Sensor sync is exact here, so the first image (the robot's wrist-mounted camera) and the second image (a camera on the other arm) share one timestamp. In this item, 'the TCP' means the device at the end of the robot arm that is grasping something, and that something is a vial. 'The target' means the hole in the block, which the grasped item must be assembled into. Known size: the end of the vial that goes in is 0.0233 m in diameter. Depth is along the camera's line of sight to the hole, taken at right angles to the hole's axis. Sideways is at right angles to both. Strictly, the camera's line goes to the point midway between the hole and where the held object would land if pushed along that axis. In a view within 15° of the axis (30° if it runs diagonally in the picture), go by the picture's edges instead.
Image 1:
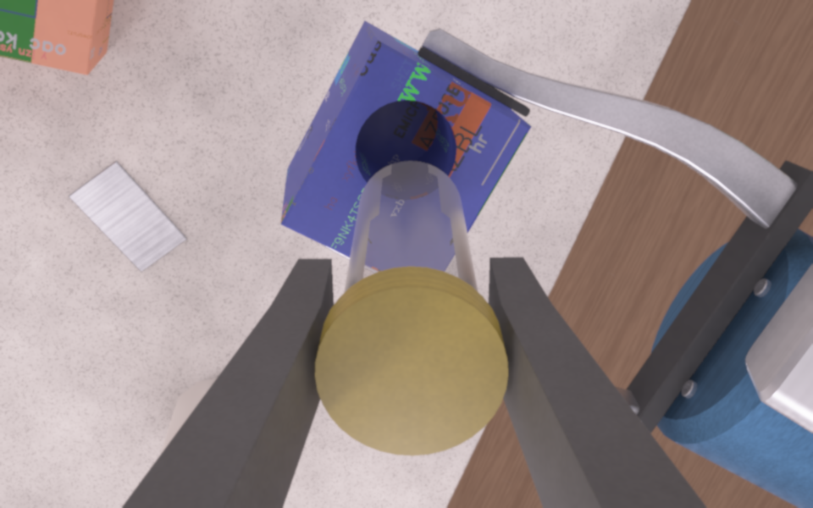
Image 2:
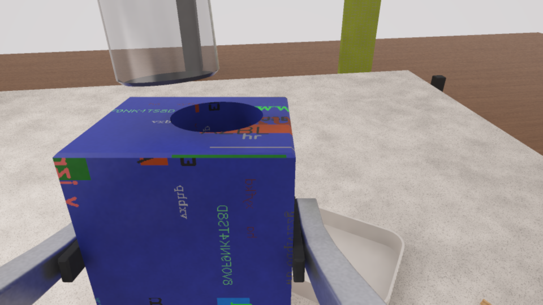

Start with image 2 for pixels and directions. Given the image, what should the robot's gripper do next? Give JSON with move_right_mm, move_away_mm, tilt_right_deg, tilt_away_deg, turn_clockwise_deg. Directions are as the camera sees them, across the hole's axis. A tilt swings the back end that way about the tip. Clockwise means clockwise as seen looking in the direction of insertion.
{"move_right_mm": 10.5, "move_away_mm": 2.9, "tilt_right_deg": 3, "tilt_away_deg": -5, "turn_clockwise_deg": 0}
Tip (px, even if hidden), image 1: (410, 209)
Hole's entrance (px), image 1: (406, 151)
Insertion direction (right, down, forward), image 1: [-0.11, -0.34, 0.93]
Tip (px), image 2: (170, 77)
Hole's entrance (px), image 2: (217, 115)
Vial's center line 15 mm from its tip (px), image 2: (157, 9)
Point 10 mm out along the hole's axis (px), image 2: (214, 77)
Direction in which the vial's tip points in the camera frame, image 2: [0.08, 0.93, 0.36]
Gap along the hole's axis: 11.0 mm
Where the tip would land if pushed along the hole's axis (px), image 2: (175, 122)
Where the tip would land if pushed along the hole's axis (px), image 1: (405, 195)
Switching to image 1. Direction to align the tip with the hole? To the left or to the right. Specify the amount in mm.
Right, 4.1 mm
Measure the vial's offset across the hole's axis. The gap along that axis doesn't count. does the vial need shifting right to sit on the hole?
yes
